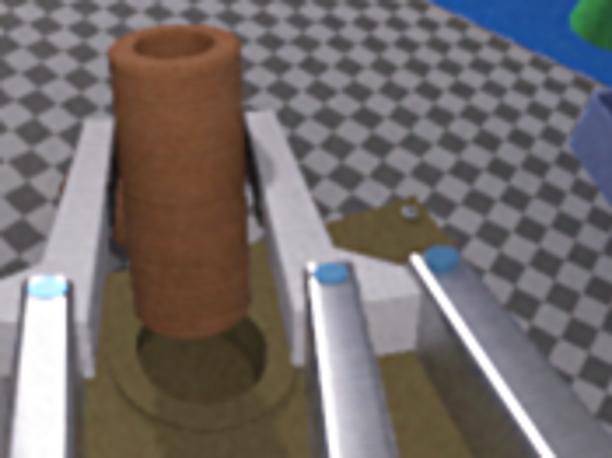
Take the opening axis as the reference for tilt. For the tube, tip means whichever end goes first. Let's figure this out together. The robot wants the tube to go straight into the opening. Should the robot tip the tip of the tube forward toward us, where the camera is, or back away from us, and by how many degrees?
Back away from us, 15 degrees.
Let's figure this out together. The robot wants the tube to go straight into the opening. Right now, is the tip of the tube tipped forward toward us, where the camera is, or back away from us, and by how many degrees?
Forward toward us, 15 degrees.
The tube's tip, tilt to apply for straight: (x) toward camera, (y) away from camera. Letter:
y
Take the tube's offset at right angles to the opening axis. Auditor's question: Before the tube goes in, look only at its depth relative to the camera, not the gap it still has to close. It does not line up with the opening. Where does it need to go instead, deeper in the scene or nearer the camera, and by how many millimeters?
Nearer the camera, 3.5 mm
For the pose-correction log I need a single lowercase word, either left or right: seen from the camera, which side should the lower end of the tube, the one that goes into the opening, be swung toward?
left
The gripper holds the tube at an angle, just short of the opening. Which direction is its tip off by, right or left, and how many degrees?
Right, 15 degrees
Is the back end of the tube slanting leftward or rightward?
It slants leftward.
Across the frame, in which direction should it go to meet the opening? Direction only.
right
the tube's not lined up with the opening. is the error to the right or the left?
to the left
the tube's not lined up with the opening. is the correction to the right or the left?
to the right
